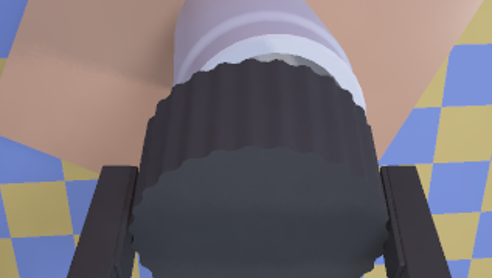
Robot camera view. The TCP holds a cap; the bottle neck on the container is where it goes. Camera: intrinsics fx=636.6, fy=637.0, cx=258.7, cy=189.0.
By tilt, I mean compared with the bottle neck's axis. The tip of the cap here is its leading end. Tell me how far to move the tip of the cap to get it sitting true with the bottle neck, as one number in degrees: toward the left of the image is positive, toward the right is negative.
10°

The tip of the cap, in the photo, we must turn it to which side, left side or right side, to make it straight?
left

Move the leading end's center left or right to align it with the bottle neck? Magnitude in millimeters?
Right, 6 mm

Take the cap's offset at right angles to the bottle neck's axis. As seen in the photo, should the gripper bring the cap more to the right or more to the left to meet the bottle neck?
It should bring it more to the right.

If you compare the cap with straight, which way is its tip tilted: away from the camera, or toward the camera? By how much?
Toward the camera, 16 degrees

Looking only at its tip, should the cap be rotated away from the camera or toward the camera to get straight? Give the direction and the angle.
Away from the camera, 16°
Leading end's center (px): (258, 153)
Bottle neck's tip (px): (274, 129)
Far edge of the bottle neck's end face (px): (295, 204)
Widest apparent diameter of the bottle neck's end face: 182 px
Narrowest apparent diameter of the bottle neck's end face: 166 px
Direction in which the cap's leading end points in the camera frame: [-0.01, -0.72, 0.69]
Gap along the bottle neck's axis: 12 mm
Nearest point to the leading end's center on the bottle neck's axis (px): (280, 147)
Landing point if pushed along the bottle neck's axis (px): (253, 134)
